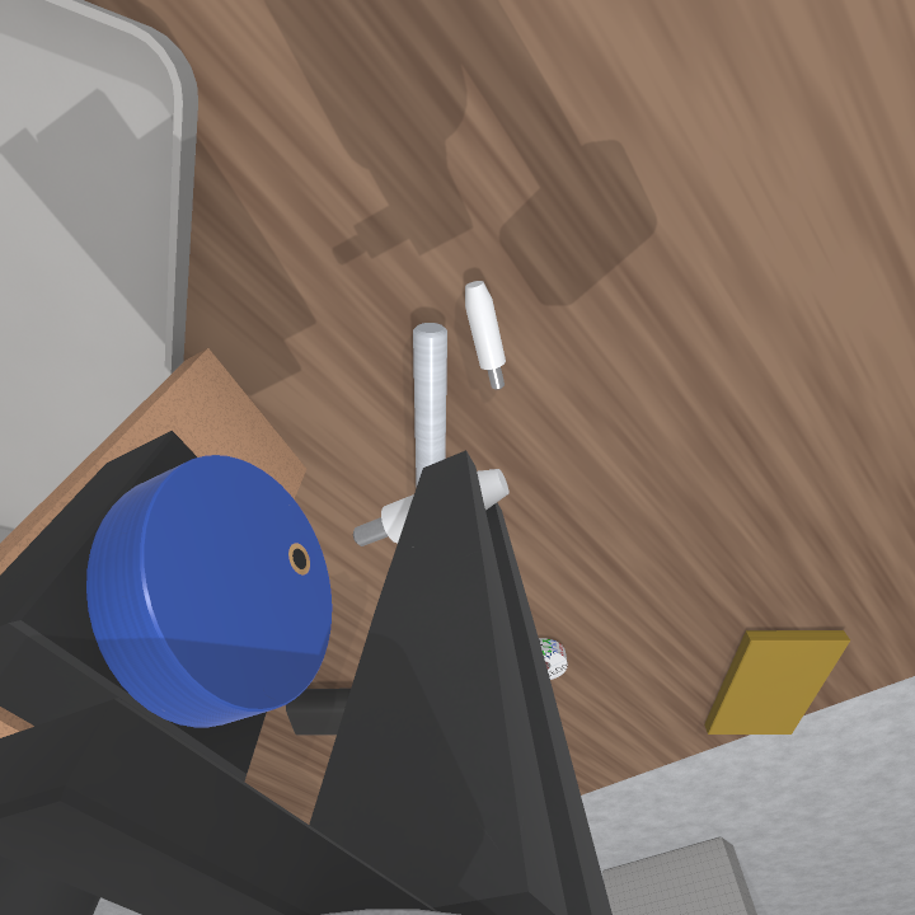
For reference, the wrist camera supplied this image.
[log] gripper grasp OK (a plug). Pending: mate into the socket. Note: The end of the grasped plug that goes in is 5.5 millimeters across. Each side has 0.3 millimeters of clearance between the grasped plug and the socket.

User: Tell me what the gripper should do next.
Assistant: It's lined up and straight, so push it straight in.
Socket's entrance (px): [299, 558]
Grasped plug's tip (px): [356, 537]
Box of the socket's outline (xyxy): [292, 548, 306, 569]
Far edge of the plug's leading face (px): [360, 536]
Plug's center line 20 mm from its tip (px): [421, 512]
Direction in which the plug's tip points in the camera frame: [-0.89, 0.36, 0.27]
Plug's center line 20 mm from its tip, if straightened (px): [421, 512]
